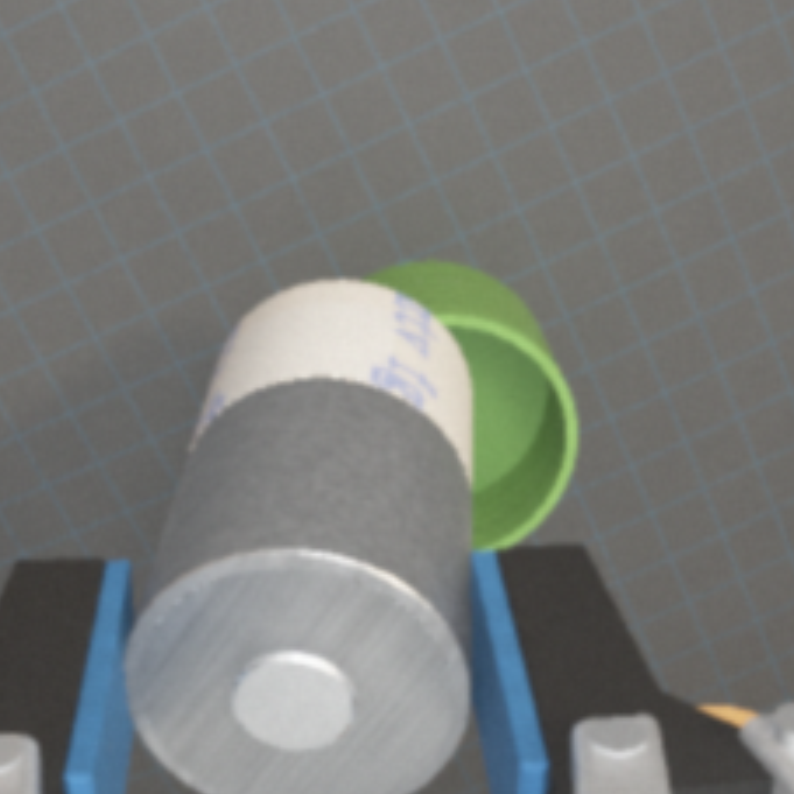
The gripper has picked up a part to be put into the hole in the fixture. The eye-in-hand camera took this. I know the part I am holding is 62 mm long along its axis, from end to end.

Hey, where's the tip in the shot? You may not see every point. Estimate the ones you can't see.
(342, 397)
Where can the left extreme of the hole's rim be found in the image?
(314, 467)
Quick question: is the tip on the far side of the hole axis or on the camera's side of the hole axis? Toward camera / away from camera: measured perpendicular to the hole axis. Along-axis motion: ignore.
Camera's side
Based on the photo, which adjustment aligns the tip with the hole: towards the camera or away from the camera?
Away
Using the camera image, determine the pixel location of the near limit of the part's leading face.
(319, 280)
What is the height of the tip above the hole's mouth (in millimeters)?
5
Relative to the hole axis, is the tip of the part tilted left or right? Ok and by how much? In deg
7° right
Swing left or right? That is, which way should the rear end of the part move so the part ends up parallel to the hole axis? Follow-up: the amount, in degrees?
7° right
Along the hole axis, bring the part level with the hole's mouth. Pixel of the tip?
(341, 382)
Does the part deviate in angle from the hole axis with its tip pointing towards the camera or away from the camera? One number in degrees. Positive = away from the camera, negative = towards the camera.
-4
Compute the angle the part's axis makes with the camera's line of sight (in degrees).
28
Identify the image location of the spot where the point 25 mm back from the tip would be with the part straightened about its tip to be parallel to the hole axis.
(351, 482)
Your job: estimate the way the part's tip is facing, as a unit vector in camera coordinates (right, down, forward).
[0.12, -0.34, 0.93]
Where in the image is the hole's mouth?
(441, 445)
